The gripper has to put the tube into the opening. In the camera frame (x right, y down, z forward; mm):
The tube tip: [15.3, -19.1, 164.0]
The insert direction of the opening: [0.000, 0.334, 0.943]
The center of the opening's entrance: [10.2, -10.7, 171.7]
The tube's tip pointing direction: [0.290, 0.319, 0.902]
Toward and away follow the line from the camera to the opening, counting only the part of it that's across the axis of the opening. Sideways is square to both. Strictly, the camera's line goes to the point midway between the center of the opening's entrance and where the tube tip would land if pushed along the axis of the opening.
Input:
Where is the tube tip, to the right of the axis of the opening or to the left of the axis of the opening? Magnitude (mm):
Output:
4.0 mm right
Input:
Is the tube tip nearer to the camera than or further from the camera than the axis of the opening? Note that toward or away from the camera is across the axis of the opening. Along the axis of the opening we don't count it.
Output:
further
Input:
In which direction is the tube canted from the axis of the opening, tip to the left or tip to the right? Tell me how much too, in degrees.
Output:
17 degrees right
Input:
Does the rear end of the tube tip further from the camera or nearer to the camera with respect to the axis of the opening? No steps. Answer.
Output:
nearer
